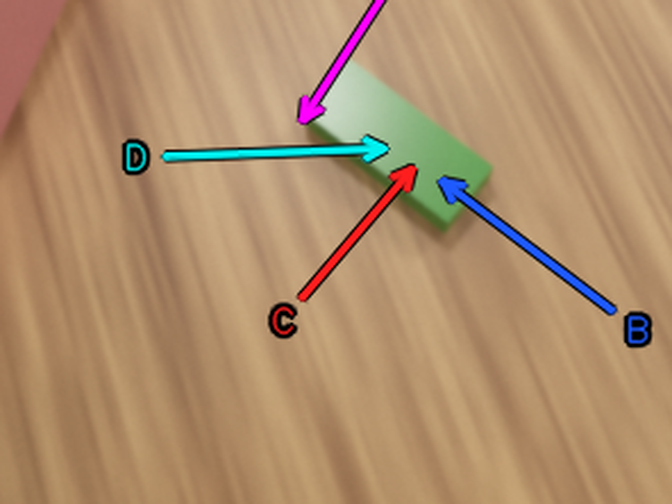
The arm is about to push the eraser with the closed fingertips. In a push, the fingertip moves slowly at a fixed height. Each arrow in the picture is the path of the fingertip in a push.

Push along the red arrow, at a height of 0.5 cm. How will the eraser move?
It slides, and turns counterclockwise by about 25° (seen from above).
